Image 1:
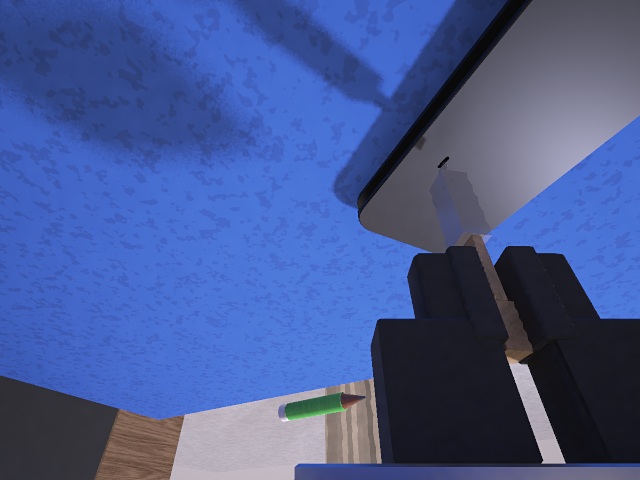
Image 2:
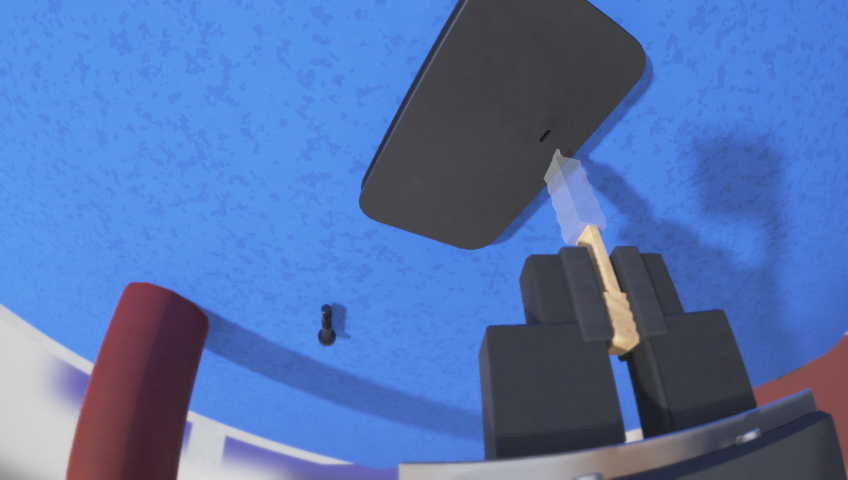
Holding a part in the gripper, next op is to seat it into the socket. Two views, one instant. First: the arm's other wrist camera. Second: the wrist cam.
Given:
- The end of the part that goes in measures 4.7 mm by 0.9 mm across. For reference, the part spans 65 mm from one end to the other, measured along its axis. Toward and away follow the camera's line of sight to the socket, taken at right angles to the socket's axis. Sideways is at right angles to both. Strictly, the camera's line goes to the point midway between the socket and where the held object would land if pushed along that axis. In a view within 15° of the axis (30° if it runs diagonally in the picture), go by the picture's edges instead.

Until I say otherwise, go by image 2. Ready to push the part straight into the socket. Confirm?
No. Twist the part 17 deg clockwise, as seen from its back end. Shift the part 0.9 mm left and 3.4 mm closer to the camera. Then guide it straight in.

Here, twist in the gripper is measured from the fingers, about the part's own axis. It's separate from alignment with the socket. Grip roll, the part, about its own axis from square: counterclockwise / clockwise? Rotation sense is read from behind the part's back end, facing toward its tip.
Clockwise
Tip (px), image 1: [442, 167]
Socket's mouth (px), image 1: [443, 162]
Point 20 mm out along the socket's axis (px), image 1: [458, 201]
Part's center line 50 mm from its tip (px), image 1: [488, 295]
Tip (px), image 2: [555, 153]
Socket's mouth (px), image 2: [545, 136]
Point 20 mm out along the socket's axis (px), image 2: [561, 176]
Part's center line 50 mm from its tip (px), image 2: [603, 288]
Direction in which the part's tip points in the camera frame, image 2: [0.00, -0.76, 0.65]
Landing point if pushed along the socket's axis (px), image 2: [551, 142]
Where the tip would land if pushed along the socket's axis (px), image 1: [438, 156]

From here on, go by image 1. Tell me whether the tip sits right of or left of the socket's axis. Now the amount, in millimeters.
Left, 0.9 mm
